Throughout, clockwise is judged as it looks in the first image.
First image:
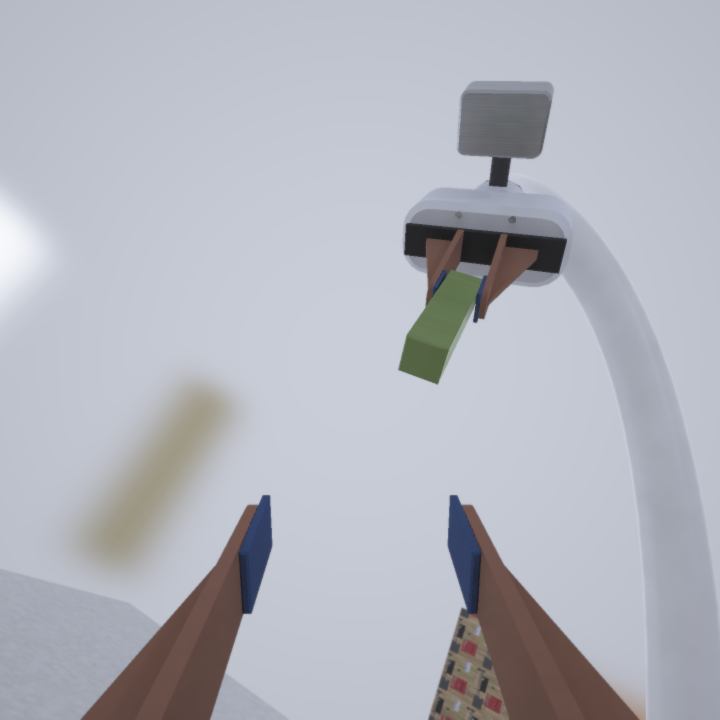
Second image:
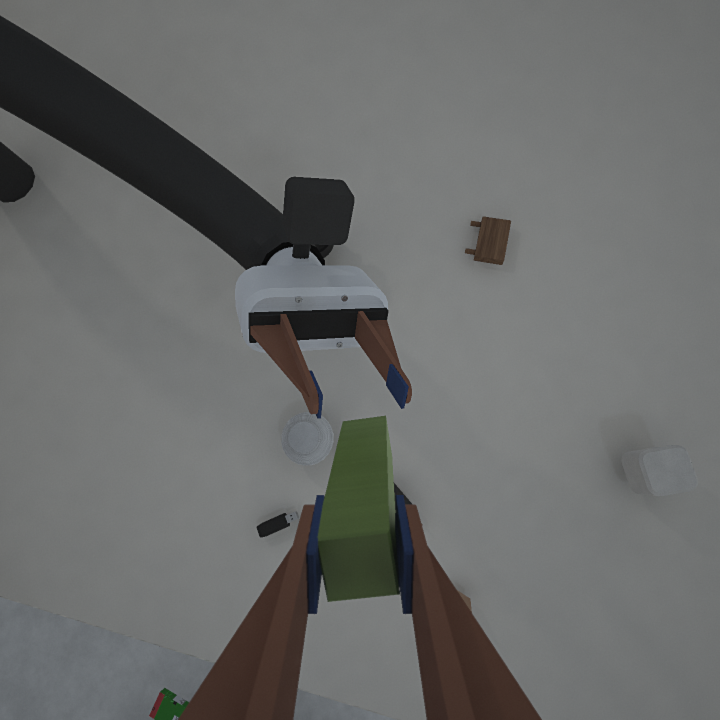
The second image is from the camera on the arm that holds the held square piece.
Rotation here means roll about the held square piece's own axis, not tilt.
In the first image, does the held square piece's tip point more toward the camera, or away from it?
Toward
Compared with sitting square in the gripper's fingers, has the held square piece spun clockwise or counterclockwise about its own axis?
Clockwise
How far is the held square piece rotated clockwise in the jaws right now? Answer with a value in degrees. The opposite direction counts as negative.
+9
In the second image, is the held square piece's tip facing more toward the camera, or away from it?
Away
